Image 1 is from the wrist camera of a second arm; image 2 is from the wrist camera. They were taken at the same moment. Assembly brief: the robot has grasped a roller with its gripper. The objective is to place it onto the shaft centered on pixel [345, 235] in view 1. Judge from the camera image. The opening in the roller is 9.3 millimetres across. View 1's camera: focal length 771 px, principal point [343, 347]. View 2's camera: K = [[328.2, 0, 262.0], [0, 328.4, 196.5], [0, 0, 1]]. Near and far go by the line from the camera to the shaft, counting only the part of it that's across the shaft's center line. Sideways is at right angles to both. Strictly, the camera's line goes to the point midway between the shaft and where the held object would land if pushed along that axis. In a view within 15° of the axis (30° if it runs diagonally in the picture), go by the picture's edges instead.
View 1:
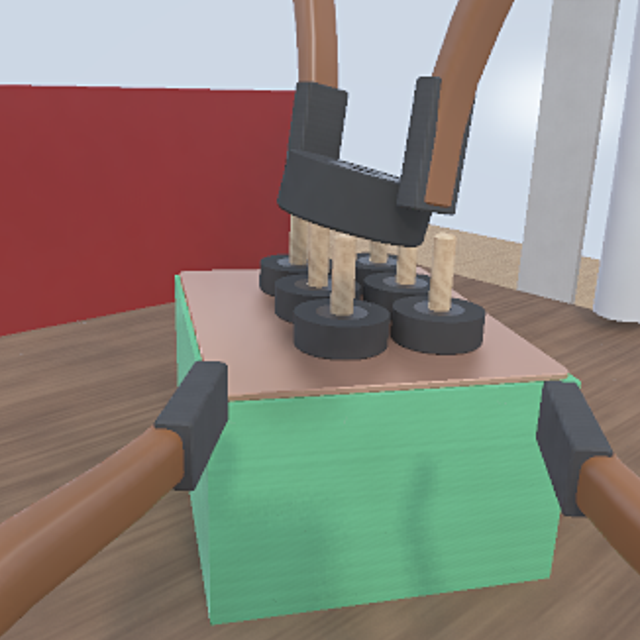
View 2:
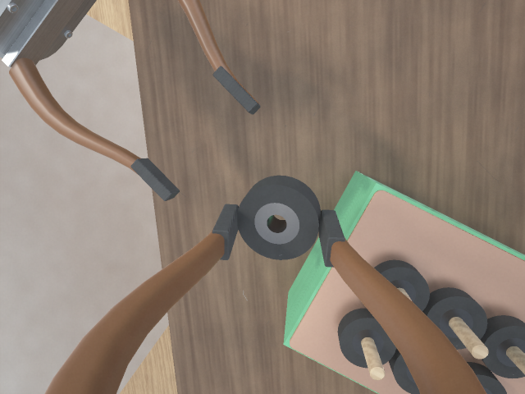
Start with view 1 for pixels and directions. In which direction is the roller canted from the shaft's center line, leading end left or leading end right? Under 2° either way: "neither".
left

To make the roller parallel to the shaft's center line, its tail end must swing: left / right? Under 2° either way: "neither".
left

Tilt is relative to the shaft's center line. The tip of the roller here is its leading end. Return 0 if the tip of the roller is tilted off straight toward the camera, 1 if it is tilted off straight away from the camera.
0

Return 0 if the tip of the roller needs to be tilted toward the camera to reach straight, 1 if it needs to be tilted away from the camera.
1

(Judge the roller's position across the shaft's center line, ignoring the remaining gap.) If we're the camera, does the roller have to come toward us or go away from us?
away from us

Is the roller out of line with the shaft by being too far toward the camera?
Yes
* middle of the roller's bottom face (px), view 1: [349, 224]
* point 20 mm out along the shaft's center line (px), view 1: [347, 183]
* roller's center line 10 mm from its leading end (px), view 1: [360, 185]
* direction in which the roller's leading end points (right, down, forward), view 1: [-0.27, 0.92, 0.27]
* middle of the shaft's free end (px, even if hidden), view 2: [414, 319]
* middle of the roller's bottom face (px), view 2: [281, 211]
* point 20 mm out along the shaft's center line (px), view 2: [427, 340]
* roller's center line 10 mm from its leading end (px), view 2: [278, 220]
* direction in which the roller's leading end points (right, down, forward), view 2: [0.22, -0.37, 0.90]
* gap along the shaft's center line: 23 mm
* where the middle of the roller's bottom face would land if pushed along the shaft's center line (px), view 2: [284, 202]
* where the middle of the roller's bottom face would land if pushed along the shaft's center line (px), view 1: [345, 312]

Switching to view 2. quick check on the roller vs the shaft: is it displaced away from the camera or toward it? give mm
toward the camera, 90 mm

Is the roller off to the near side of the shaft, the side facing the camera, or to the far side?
near

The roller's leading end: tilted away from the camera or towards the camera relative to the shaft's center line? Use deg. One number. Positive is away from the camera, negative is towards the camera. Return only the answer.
-9

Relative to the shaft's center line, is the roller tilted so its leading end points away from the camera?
no
